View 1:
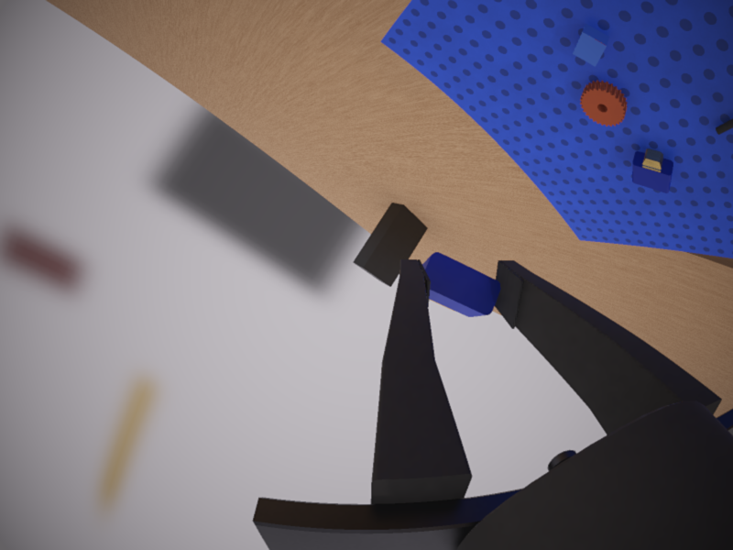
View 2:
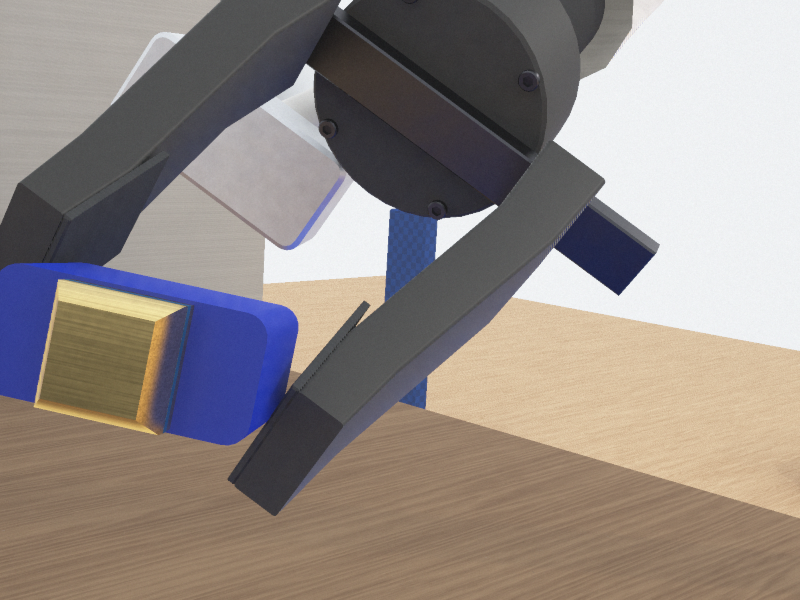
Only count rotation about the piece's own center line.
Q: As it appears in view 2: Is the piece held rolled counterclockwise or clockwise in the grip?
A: counterclockwise
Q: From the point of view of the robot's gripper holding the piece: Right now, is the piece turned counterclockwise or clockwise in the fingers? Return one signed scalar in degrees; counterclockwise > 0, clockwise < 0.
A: -25
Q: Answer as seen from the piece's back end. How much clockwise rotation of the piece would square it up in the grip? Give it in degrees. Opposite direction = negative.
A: -25
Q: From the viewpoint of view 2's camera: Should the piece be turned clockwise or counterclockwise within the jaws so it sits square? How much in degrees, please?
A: 25° clockwise
